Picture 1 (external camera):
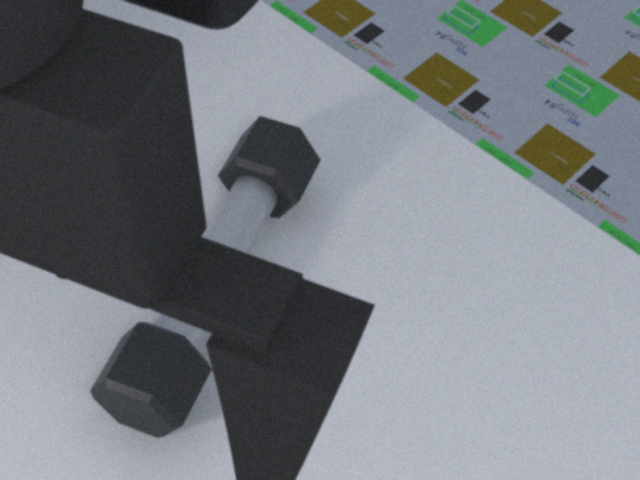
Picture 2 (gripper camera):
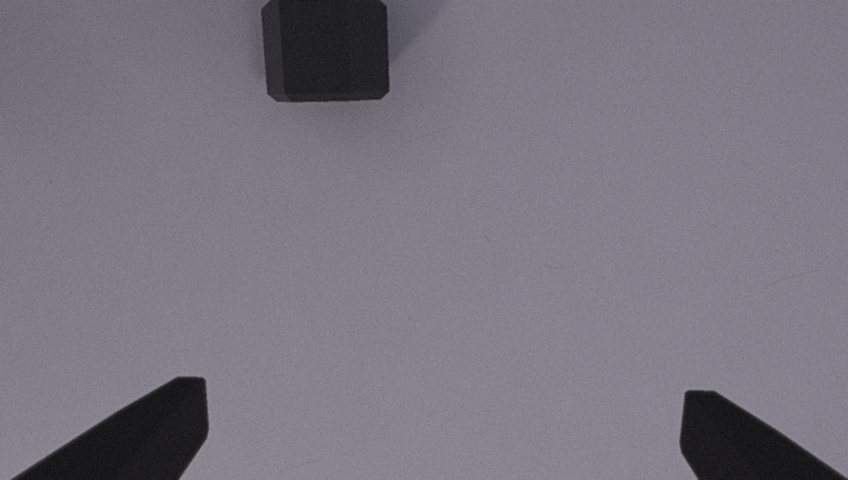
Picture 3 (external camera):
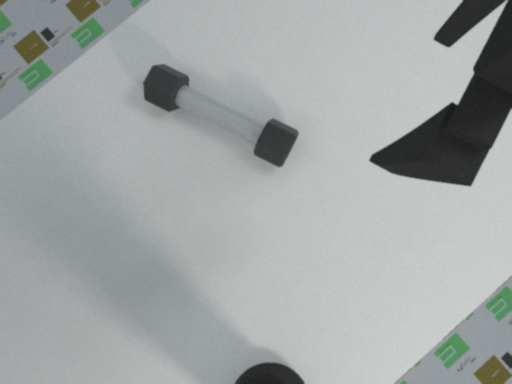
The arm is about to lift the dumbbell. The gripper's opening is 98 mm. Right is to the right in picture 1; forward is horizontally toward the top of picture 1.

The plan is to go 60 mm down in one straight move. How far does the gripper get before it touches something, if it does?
All the way
